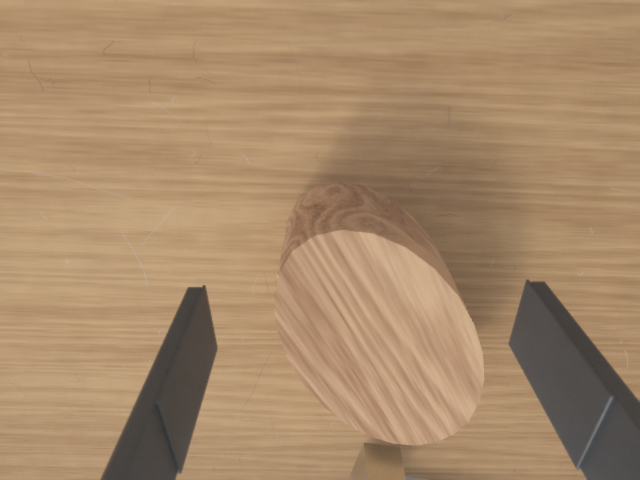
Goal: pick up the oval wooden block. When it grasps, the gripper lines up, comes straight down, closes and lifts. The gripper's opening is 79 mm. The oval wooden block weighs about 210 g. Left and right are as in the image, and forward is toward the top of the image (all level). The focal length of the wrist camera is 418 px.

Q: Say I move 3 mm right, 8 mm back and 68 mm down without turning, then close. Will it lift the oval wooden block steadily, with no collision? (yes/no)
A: no

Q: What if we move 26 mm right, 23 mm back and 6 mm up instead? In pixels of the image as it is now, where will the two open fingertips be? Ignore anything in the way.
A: (313, 396) and (600, 392)

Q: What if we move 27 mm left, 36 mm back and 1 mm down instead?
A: (141, 404) and (399, 401)

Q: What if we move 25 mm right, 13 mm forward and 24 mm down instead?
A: (309, 229) and (578, 225)
